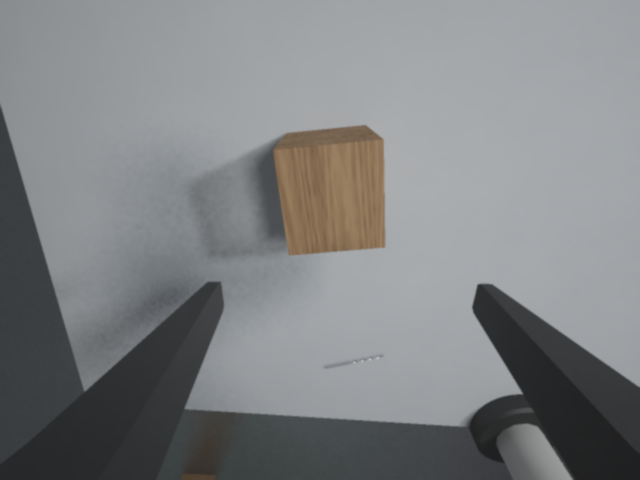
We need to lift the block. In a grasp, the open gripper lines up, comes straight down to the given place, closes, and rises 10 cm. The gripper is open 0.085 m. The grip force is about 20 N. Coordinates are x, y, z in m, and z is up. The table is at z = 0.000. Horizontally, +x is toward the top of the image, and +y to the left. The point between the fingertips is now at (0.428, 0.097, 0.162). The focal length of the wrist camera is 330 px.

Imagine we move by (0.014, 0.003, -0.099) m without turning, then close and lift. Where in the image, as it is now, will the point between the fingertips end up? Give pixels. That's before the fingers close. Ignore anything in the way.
(332, 179)

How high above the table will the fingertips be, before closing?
0.063 m

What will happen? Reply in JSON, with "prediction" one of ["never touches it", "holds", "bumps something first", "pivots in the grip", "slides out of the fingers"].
{"prediction": "holds"}

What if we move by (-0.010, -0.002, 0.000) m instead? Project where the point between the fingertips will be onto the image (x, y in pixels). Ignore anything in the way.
(352, 317)

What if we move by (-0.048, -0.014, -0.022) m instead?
(370, 355)

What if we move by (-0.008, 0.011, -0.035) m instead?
(316, 266)

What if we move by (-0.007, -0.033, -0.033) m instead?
(416, 264)
